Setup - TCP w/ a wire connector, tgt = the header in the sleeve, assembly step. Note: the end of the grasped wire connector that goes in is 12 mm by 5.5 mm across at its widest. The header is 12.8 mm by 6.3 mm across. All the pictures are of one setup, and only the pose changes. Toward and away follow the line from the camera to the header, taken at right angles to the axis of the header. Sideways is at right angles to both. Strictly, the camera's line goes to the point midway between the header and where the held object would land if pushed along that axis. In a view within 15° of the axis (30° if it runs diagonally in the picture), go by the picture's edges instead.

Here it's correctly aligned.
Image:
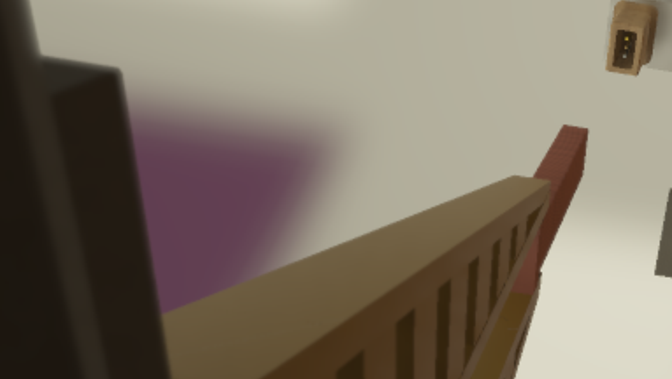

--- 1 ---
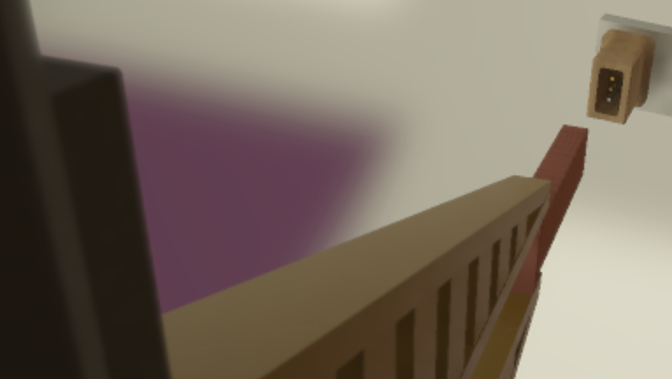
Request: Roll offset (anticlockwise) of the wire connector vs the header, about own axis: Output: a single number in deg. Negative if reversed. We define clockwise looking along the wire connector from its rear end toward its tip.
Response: 0
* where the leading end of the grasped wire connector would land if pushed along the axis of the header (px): [606, 100]

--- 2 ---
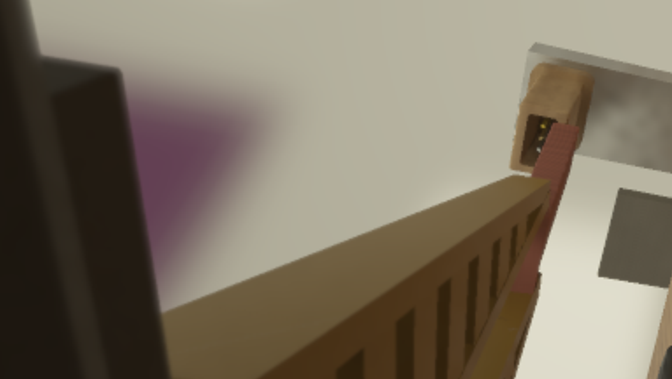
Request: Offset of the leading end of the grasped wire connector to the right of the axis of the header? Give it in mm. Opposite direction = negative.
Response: 5
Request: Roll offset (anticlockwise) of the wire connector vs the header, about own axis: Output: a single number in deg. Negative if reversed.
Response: 0
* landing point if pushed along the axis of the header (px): [562, 146]

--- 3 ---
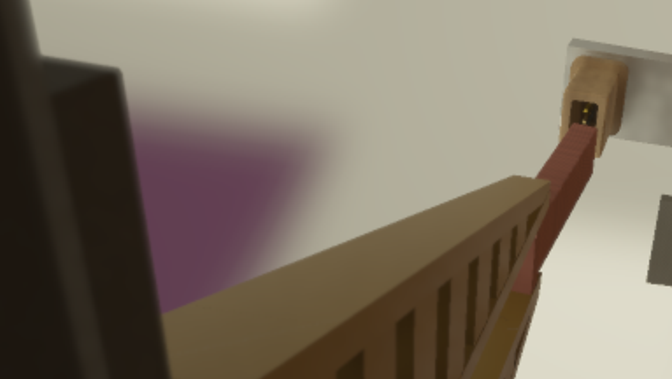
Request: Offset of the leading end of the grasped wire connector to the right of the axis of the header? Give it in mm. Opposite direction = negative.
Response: 2
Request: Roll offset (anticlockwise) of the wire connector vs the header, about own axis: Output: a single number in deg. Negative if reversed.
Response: 0
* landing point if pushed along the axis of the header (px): [596, 118]

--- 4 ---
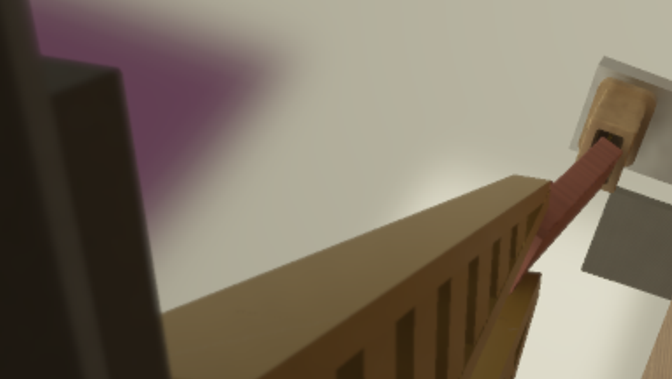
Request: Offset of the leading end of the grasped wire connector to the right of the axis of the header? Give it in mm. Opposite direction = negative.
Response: 0
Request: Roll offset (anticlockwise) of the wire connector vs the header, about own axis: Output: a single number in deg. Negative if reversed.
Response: -9
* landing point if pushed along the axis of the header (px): [603, 157]

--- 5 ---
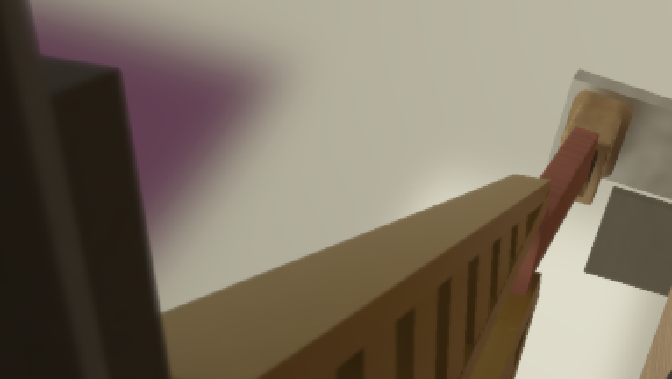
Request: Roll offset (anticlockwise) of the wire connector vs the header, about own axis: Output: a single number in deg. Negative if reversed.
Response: 2
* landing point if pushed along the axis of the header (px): [584, 146]

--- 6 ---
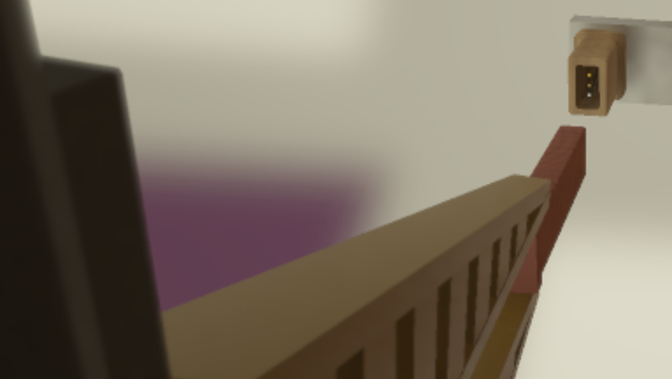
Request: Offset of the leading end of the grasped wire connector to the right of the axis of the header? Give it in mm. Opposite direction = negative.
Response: 4
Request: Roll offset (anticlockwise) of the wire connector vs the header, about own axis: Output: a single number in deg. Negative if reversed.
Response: 0
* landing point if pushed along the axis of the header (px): [604, 88]
